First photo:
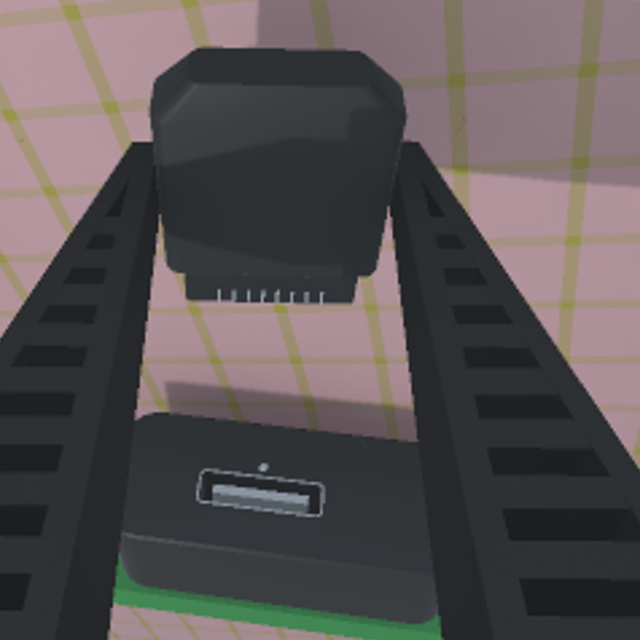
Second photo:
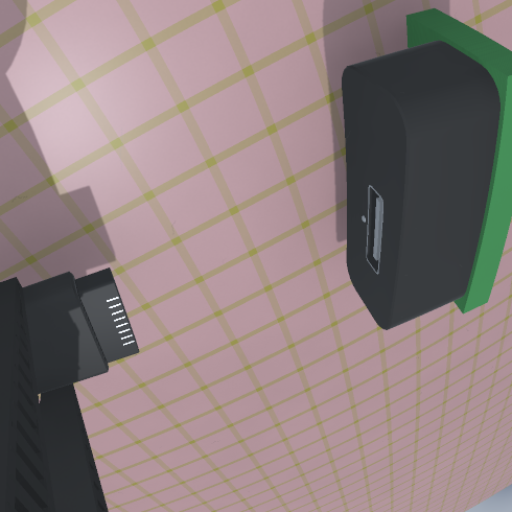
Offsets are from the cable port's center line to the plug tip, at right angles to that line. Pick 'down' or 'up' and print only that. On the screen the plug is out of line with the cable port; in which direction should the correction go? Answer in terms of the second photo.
down
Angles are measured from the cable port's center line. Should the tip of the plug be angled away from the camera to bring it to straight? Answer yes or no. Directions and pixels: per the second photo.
no
